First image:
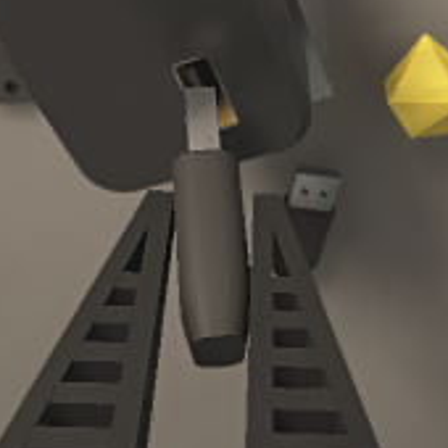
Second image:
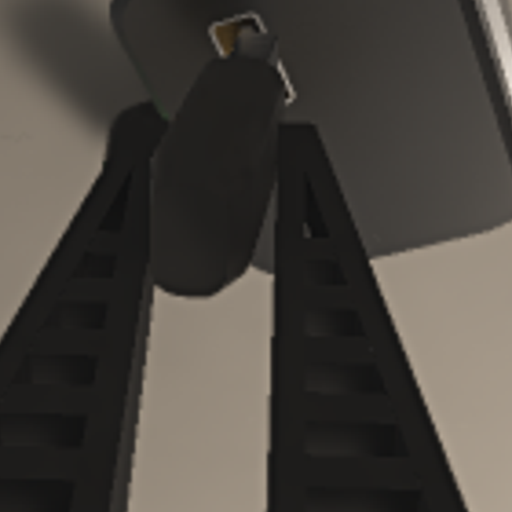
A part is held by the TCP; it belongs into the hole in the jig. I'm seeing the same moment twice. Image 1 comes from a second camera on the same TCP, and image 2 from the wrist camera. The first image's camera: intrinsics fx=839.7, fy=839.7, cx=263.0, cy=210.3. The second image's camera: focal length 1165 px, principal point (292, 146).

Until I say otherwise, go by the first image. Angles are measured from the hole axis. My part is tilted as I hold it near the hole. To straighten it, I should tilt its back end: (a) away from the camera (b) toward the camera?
b

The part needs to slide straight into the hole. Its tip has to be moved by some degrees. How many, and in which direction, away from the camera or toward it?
15.8 degrees, away from the camera.

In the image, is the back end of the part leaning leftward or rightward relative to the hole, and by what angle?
Rightward, 8.3°

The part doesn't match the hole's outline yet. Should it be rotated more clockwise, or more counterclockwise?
It should be rotated more counterclockwise.
